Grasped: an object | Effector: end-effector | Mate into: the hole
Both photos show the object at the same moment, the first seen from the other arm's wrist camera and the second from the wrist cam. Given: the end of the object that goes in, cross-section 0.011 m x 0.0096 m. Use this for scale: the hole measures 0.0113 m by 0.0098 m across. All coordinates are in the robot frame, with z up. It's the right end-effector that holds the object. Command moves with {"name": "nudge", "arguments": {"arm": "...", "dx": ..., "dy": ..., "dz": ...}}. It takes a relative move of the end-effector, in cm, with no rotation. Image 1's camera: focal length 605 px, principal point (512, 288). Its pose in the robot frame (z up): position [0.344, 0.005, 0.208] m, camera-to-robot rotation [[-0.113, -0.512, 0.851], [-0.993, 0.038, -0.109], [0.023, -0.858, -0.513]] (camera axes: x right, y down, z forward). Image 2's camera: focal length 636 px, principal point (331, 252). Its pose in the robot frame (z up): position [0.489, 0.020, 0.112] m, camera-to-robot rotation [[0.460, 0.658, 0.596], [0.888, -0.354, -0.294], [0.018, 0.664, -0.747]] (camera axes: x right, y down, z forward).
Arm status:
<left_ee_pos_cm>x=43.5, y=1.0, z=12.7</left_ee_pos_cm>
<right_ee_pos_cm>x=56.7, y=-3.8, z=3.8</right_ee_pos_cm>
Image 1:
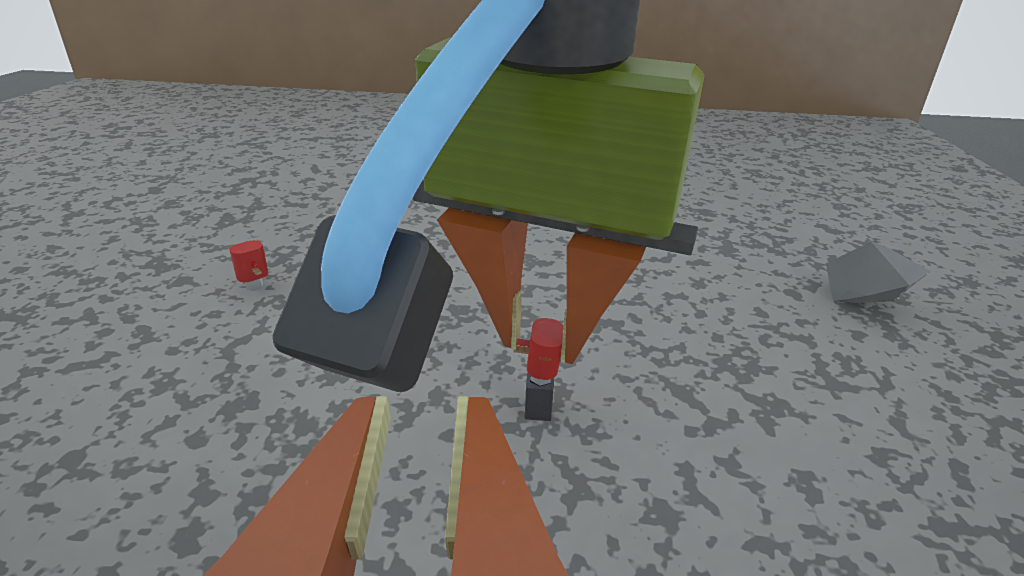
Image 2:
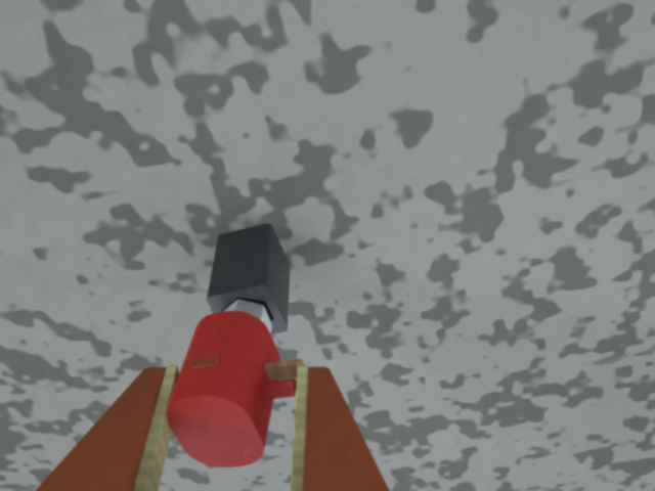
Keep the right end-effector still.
{"name": "nudge", "arguments": {"arm": "right", "dx": 0.0, "dy": 0.0, "dz": 0.0}}
